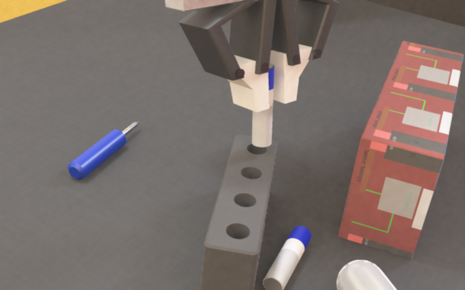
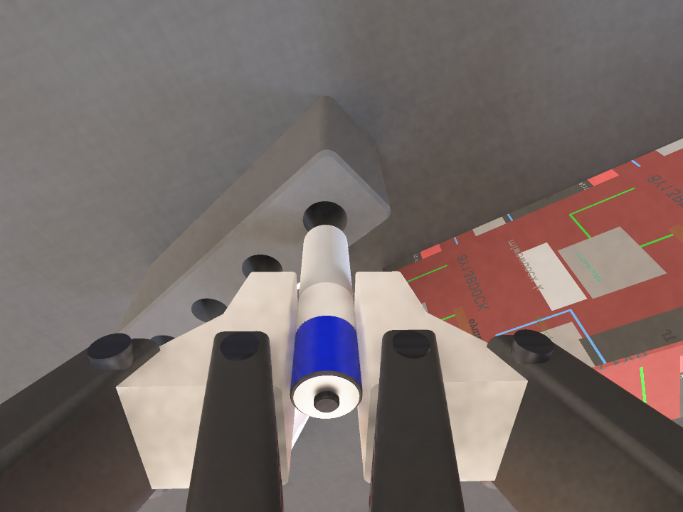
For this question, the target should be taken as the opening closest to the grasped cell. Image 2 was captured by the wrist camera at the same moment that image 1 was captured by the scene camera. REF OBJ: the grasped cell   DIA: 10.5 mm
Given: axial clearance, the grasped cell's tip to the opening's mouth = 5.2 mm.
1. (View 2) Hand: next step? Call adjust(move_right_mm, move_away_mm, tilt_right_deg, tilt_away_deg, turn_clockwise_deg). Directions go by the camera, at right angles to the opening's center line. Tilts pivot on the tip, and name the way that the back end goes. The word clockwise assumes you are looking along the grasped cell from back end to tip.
adjust(-0.1, -3.1, 0, 8, 0)
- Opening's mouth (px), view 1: [256, 148]
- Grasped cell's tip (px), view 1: [261, 143]
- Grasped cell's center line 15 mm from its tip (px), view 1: [262, 117]
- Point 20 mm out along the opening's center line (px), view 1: [260, 117]
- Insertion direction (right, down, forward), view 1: [-0.09, 0.84, 0.53]
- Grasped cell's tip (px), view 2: [325, 243]
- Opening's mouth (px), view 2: [325, 220]
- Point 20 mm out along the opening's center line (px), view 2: [325, 275]
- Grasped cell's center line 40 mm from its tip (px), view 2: [326, 375]
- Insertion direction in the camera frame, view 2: [-0.03, -0.64, 0.77]
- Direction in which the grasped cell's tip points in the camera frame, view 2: [-0.04, -0.53, 0.85]
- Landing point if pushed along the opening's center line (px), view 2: [325, 230]
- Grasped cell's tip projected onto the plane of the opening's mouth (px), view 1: [260, 151]
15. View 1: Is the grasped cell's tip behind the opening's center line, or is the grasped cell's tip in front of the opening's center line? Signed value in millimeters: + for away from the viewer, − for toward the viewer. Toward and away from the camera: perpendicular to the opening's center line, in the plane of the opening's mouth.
-2.2
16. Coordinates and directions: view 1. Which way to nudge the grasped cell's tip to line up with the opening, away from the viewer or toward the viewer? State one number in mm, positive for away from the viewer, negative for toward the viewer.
2.2
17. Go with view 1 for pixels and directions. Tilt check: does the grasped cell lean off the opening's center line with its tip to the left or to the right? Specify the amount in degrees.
Right, 5.2°
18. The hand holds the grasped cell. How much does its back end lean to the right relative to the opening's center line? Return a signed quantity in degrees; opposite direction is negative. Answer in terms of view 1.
-5.2
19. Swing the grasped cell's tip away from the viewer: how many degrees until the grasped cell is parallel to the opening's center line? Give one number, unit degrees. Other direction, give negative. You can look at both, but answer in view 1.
5.8
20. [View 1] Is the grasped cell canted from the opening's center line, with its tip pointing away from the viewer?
No
